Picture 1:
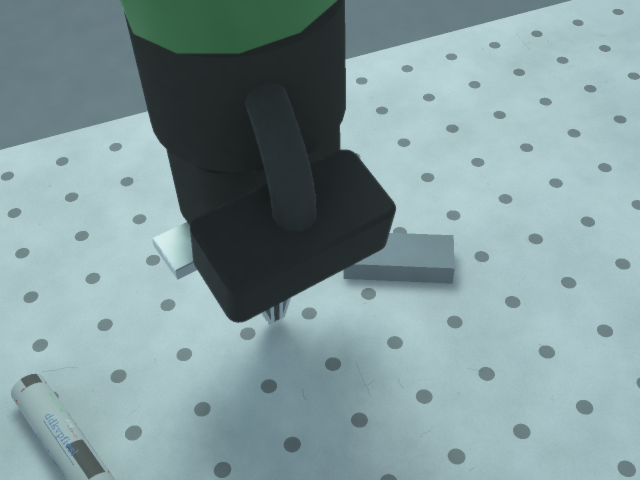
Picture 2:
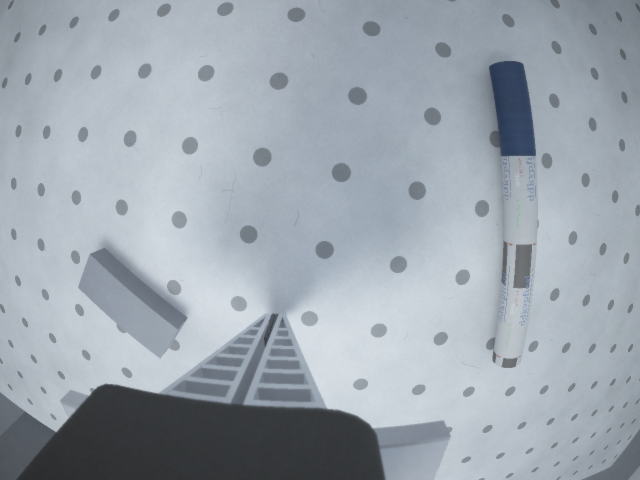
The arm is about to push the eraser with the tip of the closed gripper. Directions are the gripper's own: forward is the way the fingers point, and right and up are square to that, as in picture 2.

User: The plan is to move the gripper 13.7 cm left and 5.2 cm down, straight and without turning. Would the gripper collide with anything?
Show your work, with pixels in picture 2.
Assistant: Path of the gripper's tip: (275, 318) to (75, 374)
Height above the table: 0.5 cm to 0.5 cm
After 4.9 cm, a finger hits the eraser at (166, 347).
Answer: Yes.
